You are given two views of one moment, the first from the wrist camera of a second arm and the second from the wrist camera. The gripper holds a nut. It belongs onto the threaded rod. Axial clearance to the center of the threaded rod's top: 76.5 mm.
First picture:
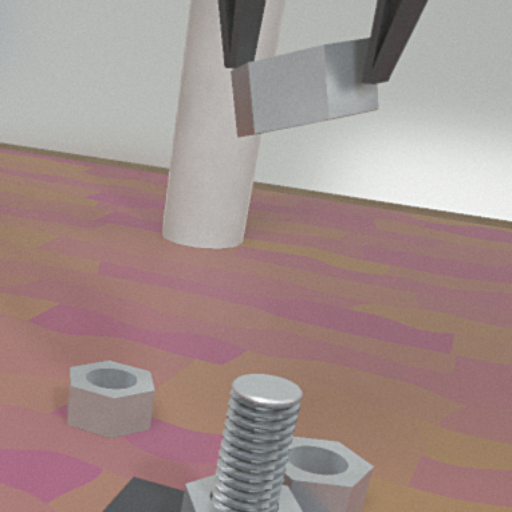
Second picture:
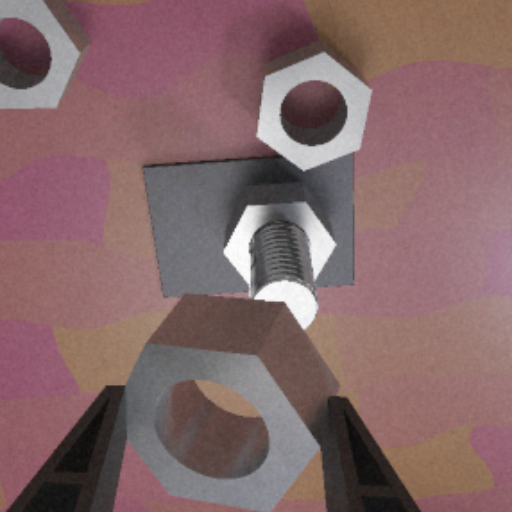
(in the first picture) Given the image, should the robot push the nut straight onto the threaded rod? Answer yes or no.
No. Swing the nut's tail end 16° to the right and 6° nearer to the camera, pivoting on its leading end. Move the nut 4.5 mm to the right and 34.4 mm nearer to the camera. Then push it straight on.

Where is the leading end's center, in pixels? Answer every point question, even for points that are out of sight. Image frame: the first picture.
(305, 124)

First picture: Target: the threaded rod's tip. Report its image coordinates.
(267, 386)

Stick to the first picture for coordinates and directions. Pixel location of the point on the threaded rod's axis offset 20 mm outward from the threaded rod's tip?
(279, 329)

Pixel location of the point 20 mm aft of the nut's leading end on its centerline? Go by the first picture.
(300, 55)

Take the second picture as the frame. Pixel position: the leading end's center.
(241, 372)

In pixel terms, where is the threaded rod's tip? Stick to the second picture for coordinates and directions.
(284, 308)

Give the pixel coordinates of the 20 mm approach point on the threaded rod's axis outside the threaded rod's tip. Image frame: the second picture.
(286, 343)

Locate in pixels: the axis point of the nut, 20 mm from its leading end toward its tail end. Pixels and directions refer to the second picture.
(210, 429)

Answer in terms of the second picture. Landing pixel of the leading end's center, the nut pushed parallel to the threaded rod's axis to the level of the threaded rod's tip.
(244, 223)

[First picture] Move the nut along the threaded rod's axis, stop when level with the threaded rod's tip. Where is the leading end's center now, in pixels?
(261, 349)

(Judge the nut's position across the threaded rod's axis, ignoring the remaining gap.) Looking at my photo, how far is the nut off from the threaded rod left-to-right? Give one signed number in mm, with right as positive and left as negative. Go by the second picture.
-12.1 mm

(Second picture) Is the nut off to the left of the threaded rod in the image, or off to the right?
It's off to the left.

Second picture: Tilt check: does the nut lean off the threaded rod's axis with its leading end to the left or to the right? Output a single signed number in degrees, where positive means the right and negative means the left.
17
